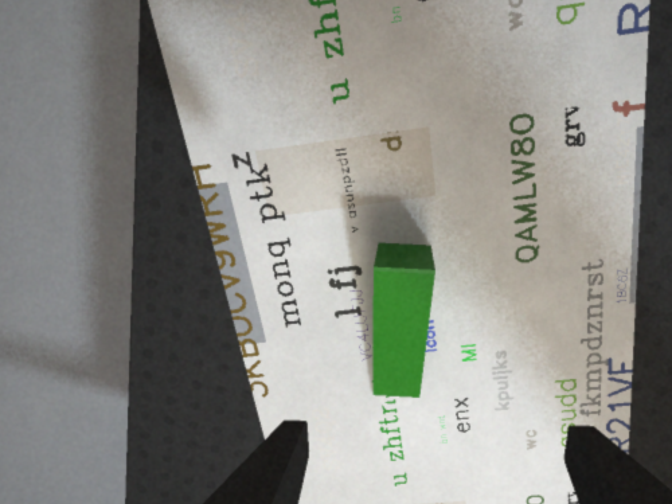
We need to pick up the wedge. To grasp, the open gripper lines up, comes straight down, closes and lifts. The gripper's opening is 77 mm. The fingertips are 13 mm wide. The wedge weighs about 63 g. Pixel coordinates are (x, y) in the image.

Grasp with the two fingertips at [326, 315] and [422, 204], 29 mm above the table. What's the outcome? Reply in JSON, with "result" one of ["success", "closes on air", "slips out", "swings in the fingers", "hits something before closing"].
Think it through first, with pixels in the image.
Way in: clear.
The fingers overlap it by 16 mm from their tips.
They meet a corner or a slope.
That's too steep for friction to hold.
Answer: {"result": "slips out"}
